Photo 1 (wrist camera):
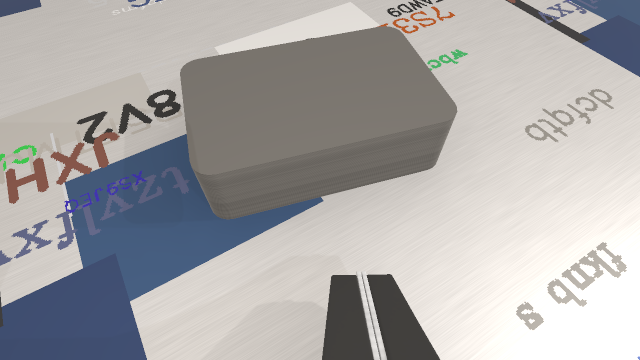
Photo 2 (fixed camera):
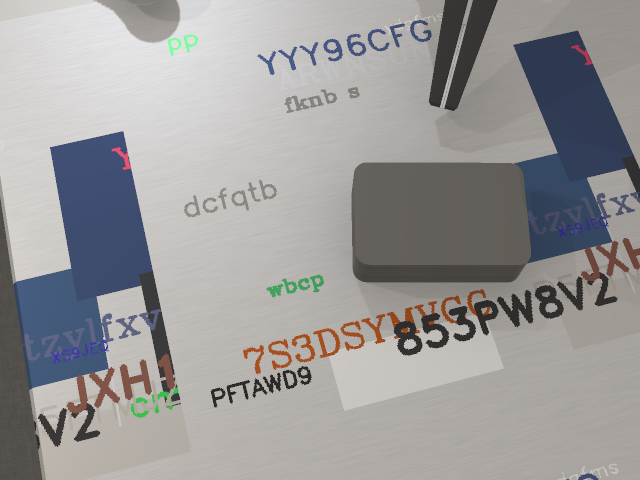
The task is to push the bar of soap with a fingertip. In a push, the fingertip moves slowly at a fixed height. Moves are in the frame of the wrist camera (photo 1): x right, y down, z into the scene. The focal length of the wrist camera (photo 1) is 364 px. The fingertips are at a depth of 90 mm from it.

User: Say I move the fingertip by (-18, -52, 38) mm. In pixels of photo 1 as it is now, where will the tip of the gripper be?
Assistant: (297, 109)

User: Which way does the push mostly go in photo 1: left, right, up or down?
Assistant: up

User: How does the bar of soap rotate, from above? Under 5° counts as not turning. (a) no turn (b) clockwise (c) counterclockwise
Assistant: b

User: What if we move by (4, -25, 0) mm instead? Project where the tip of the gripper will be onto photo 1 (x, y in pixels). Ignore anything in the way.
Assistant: (377, 192)

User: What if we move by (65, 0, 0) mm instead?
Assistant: (624, 292)
